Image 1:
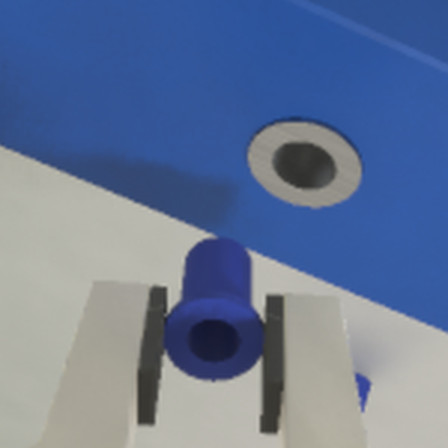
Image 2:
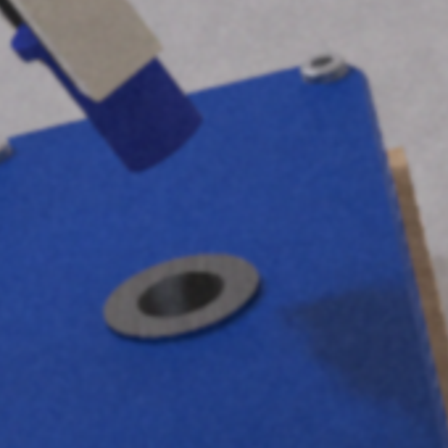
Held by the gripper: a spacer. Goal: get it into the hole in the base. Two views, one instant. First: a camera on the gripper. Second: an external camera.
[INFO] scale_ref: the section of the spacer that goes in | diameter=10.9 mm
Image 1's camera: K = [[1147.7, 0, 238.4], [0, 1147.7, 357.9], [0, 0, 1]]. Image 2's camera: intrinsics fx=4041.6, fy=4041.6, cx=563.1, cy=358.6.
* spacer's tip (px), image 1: [218, 266]
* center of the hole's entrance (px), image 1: [304, 166]
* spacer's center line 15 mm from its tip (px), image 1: [215, 319]
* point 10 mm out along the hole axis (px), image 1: [291, 208]
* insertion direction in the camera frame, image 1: [0.24, -0.79, 0.56]
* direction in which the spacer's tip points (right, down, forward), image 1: [0.02, -0.59, 0.81]
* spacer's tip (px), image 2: [165, 143]
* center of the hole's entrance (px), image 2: [180, 294]
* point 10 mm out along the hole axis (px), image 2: [160, 223]
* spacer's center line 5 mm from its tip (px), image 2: [140, 110]
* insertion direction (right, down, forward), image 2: [0.20, 0.85, 0.49]
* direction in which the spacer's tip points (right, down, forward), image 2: [0.55, 0.74, 0.38]
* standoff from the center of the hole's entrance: 24.1 mm
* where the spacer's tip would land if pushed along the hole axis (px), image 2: [214, 316]
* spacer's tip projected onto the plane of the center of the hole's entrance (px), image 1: [253, 161]

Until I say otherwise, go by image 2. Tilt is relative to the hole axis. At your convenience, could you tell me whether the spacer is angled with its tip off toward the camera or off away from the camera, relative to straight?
Toward

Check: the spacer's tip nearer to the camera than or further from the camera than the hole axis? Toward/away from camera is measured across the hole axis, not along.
nearer

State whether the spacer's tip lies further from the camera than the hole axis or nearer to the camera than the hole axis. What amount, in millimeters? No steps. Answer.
8.3 mm nearer

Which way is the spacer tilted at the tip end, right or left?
Right

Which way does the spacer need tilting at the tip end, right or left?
Left

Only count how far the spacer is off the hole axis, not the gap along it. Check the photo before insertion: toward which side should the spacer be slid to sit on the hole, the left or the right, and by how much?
The left, 3.2 mm

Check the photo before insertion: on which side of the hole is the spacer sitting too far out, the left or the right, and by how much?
The right, 3.2 mm
